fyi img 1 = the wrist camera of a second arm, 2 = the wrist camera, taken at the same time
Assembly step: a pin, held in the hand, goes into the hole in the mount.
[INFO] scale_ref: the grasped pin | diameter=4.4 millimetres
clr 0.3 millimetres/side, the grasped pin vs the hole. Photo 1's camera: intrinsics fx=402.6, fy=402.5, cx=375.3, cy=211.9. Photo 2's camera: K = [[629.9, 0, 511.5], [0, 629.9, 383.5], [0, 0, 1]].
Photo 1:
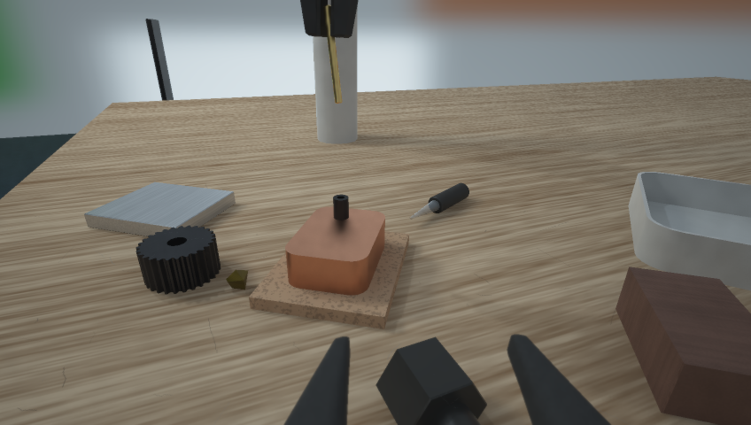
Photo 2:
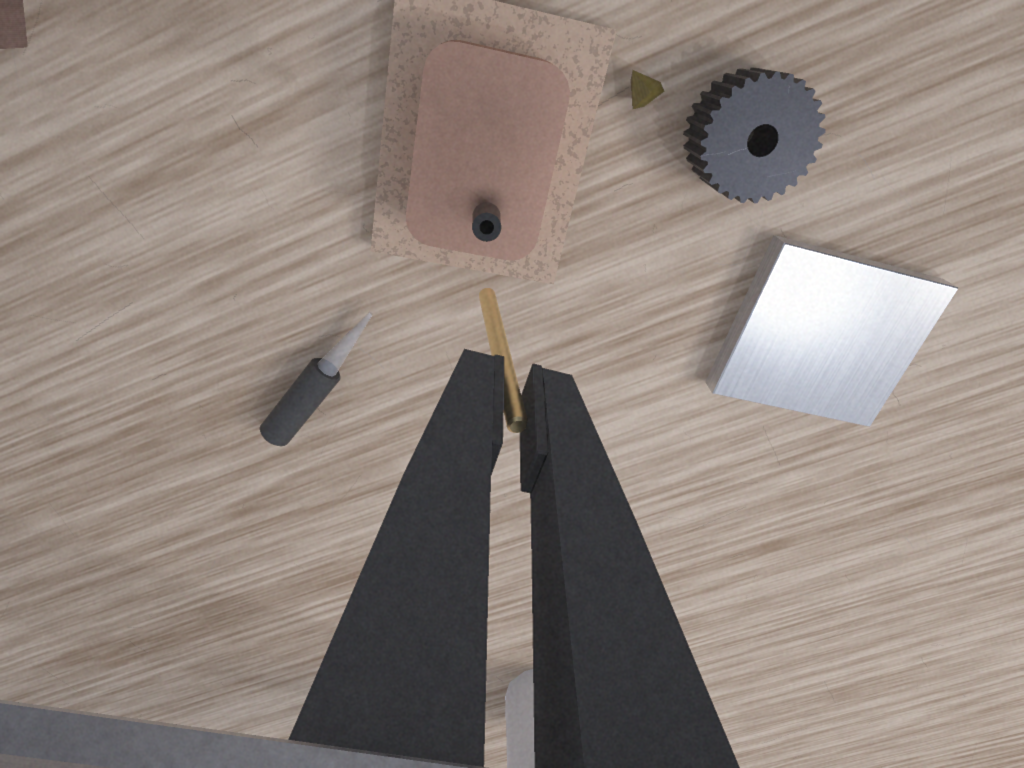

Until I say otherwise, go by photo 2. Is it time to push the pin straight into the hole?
Not yet. Swing the pin's tail end 6 degrees left and 8 degrees closer to the camera, pivoting on its leading end. Move the pin 0.6 mm closer to the camera. Then guide it straight in.
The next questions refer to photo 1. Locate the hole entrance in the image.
[340, 197]
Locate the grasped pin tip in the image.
[338, 103]
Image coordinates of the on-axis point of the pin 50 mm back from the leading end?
[327, 9]
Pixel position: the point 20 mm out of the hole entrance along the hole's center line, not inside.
[340, 167]
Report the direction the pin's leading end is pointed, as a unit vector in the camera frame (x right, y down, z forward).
[0.10, 0.96, 0.28]
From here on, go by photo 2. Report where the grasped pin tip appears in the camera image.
[486, 294]
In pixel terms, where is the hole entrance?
[486, 227]
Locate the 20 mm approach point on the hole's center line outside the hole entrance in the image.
[486, 245]
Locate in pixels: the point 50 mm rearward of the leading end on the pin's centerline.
[516, 419]
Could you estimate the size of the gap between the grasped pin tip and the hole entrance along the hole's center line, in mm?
59.3 mm
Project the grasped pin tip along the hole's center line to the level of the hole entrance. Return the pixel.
[486, 229]
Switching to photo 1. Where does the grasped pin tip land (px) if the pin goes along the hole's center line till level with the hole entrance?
[341, 197]
